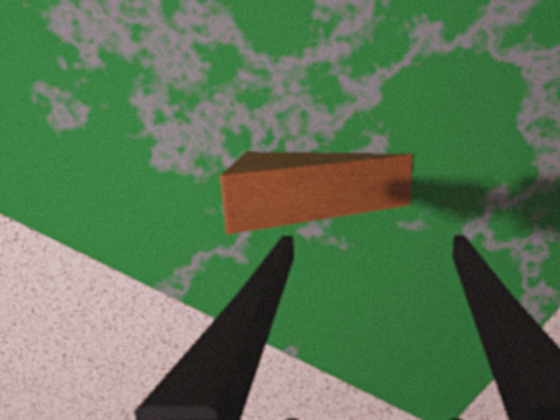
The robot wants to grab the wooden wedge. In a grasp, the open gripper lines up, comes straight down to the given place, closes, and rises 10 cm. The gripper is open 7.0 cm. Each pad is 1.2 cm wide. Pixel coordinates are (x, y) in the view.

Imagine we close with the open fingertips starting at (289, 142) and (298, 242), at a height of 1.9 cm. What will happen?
It's held firmly, and lifts cleanly.
